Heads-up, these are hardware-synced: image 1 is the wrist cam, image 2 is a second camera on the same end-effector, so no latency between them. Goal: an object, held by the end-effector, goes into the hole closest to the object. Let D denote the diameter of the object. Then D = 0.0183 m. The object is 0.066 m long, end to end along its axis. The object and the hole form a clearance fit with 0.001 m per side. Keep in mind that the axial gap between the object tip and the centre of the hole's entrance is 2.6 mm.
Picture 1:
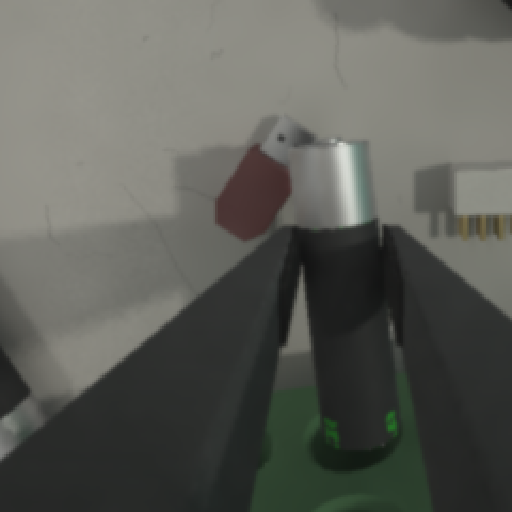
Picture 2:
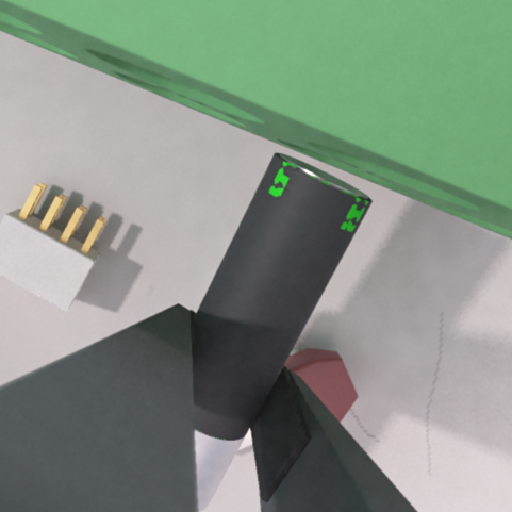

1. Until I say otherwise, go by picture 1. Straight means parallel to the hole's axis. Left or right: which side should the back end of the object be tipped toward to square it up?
Left
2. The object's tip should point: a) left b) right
b
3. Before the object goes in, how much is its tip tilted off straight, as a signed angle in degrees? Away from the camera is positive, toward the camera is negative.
-5°
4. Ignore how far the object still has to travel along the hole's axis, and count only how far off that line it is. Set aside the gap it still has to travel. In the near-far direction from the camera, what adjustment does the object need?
Move it farther from the camera.
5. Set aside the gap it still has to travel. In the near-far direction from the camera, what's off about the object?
It's too near the camera.
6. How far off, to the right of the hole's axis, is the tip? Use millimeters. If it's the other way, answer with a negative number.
2.2
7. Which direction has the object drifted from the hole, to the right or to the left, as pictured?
It has drifted to the right.
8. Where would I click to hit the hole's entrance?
(352, 432)
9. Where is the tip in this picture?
(361, 426)
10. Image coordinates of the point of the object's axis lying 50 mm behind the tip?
(336, 210)
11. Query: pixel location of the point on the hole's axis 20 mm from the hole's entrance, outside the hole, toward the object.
(337, 353)
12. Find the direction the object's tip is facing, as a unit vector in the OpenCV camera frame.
[0.12, 0.99, 0.05]
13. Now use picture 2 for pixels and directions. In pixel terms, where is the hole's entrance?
(341, 165)
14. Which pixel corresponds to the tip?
(324, 175)
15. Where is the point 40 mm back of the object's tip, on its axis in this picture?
(222, 373)
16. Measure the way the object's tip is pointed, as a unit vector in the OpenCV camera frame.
[0.42, -0.87, -0.26]
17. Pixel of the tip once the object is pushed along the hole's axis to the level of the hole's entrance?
(330, 160)
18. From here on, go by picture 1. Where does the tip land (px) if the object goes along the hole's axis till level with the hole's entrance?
(363, 436)
